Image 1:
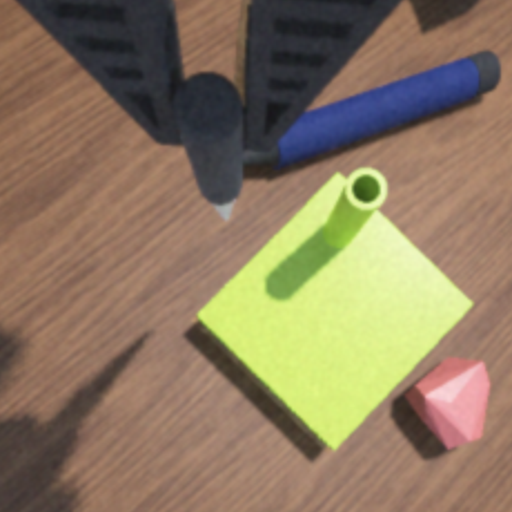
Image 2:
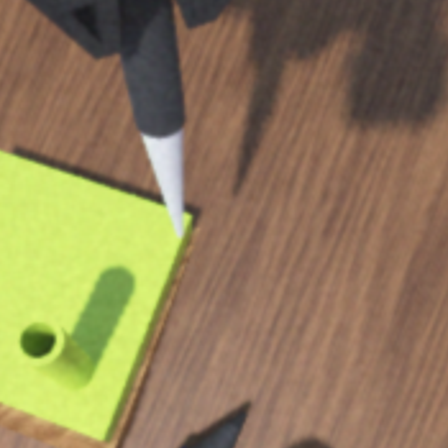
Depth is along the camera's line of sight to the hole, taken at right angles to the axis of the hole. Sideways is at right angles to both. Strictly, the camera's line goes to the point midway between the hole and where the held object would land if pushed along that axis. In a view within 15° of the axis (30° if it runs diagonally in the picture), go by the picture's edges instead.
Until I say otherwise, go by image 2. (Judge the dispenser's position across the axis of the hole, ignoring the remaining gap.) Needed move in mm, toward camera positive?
8.5 mm
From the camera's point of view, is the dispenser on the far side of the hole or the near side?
The far side
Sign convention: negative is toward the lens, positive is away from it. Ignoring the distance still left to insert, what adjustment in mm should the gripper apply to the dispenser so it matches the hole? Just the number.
-8.5
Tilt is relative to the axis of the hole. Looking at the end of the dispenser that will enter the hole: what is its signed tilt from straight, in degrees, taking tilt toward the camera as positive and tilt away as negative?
8°
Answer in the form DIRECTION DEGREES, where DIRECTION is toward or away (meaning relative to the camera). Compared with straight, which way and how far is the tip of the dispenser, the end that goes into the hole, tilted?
toward 8
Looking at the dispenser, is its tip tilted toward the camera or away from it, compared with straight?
toward
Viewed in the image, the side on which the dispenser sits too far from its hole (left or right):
Right
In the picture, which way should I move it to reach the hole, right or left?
left
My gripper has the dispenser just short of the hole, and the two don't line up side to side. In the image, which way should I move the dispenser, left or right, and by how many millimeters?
Left, 42.8 mm
